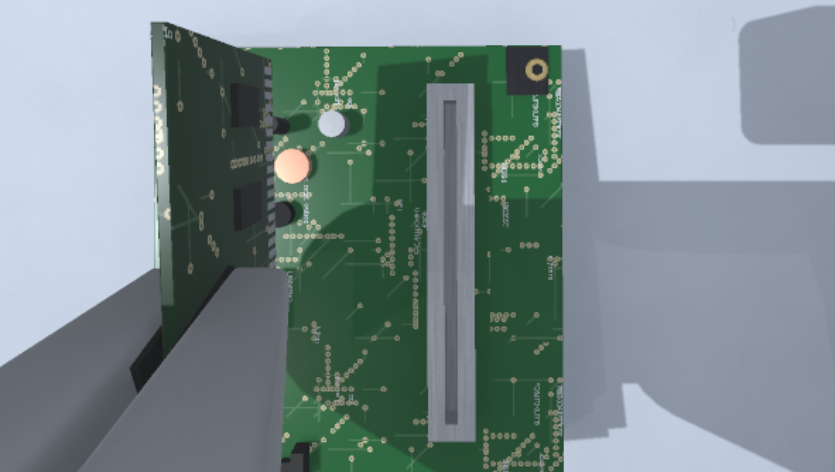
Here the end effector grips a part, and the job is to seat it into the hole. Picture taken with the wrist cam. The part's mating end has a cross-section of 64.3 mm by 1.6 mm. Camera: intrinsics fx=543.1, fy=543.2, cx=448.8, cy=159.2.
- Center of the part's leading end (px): [271, 250]
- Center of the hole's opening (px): [450, 262]
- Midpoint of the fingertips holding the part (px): [222, 279]
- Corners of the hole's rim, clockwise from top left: [443, 101], [456, 101], [458, 423], [445, 423]
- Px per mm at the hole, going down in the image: 5.0
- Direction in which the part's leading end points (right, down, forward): [-0.02, -0.07, 1.00]
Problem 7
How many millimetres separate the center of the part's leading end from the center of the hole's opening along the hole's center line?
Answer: Hard to tell from nearly end-on: roughly 15 to 27 mm. A side view would help.
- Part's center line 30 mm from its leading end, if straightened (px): [182, 293]
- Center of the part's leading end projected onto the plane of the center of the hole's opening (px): [300, 236]
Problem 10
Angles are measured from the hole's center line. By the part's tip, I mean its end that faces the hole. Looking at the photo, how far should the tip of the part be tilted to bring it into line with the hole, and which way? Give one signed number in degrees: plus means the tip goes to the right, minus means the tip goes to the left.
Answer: 2.1°
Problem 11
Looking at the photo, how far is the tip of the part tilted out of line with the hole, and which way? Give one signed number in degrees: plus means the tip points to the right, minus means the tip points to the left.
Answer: -2.1°
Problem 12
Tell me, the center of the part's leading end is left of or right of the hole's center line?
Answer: Left
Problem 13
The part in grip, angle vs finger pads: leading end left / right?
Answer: Left
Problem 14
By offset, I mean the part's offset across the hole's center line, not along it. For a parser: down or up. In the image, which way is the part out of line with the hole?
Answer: up
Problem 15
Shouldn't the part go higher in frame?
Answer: No
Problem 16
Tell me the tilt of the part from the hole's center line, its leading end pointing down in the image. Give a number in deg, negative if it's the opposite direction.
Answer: -4.2
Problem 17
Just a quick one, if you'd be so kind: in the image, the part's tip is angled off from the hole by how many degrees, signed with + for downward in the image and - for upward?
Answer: -4.2°
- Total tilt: 4.7°
